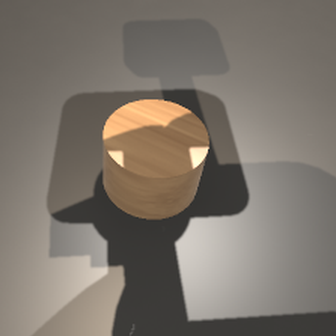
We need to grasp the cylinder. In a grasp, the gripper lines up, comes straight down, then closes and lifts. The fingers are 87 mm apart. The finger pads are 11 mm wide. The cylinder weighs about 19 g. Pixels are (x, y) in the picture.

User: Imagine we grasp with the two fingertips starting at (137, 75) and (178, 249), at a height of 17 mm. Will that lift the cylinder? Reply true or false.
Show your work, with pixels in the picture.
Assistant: Way in: clear.
The fingers overlap it by 9 mm from their tips.
Width at the pads: 38 mm
Once gripped, the pads press on it head-on.
Weight: about 19 g
Center of mass: (152, 158), 1 mm horizontally from the middle of where it's gripped
The pads can hold that.
Answer: true
